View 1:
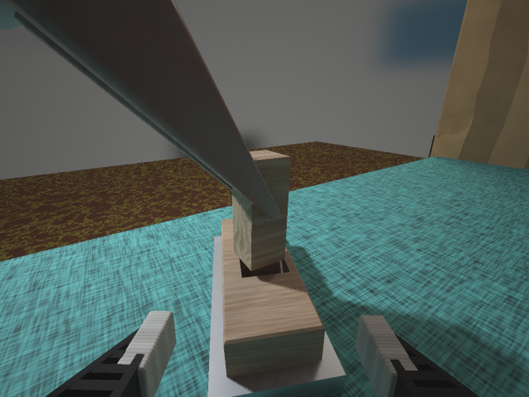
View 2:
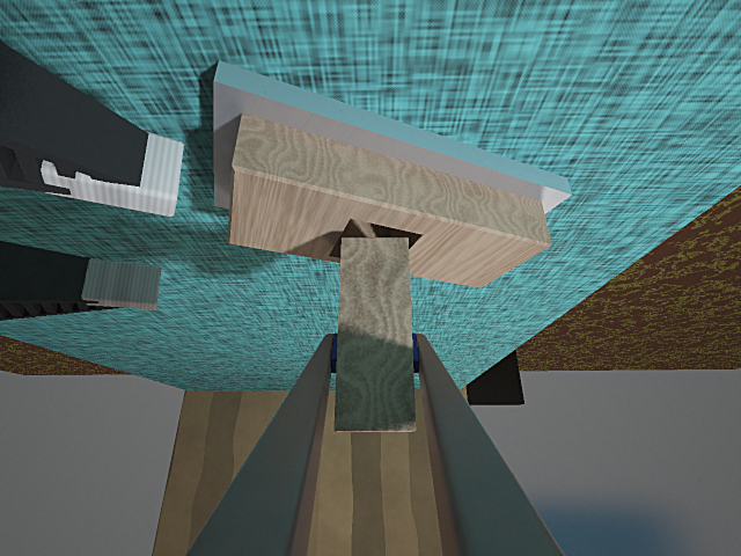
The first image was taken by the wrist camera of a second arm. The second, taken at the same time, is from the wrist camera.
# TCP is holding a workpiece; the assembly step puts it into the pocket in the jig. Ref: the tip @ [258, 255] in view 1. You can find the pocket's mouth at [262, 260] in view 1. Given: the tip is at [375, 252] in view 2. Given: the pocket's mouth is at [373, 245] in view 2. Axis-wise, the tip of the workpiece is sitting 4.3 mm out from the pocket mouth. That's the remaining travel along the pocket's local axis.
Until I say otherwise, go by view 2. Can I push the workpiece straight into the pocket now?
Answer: No. Tilt the workpiece's rear end 2° toward the viewer, pivoting on its tip. Turn it 22° clockwise, as seen from its rear end. Shift the workpiece 2.3 mm away from the viewer. Then slide it straight in.
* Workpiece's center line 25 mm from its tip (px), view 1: [259, 220]
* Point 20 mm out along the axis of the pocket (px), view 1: [261, 233]
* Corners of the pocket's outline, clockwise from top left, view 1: [238, 250], [278, 246], [289, 272], [241, 277]
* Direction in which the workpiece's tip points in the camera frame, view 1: [-0.02, 0.94, 0.35]
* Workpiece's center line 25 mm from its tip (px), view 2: [375, 314]
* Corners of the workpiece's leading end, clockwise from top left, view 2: [341, 237], [408, 237], [403, 265], [346, 265]
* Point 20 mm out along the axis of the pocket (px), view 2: [373, 292]
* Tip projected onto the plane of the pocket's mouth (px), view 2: [374, 242]
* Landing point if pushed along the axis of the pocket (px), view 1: [258, 261]
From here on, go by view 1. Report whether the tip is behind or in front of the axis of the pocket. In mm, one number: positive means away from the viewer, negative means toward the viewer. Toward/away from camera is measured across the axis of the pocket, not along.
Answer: -0.6
